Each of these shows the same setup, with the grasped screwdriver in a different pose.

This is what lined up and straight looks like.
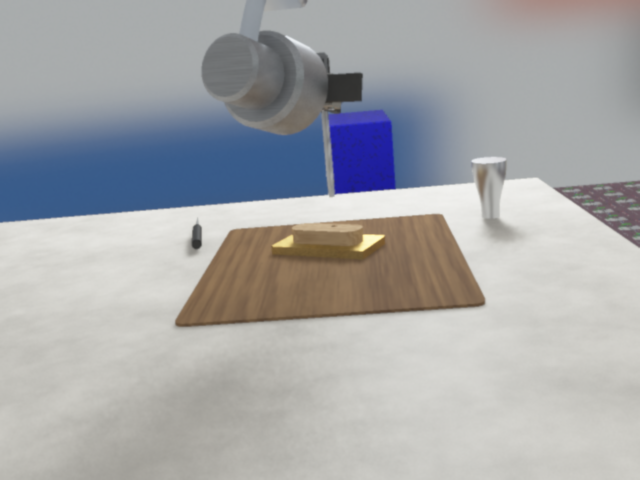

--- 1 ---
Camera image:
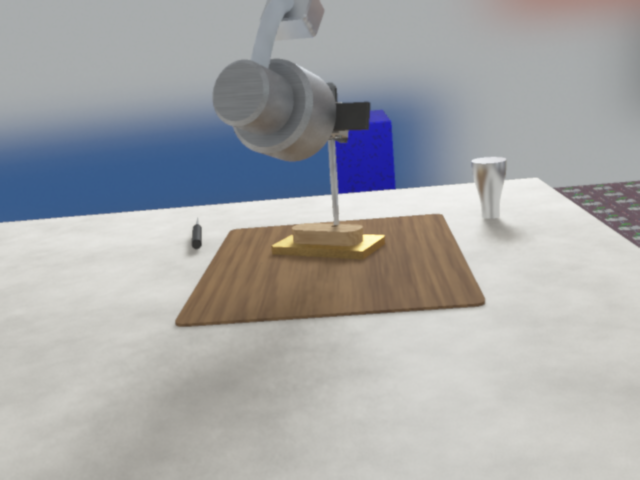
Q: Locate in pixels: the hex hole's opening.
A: (334, 226)
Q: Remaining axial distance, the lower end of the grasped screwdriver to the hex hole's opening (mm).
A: 1.1 mm

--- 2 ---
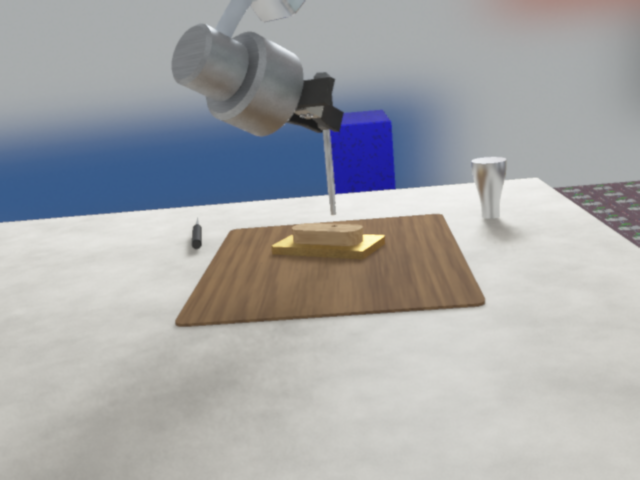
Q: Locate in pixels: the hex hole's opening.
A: (334, 226)
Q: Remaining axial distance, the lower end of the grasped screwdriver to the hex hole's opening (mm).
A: 10.4 mm

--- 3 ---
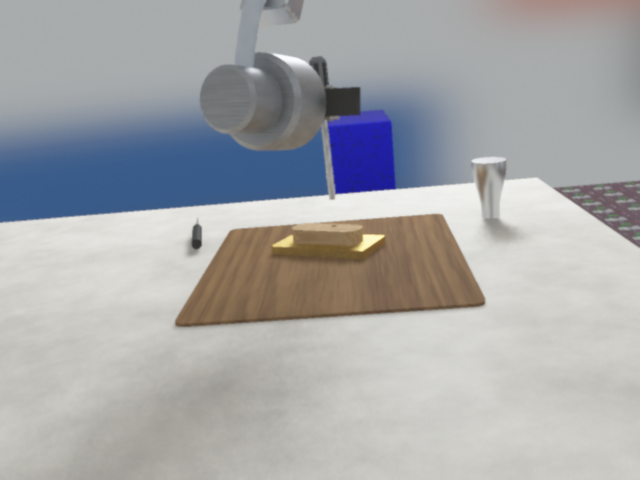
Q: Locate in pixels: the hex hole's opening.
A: (334, 226)
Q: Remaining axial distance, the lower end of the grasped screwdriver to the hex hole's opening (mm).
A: 23.8 mm
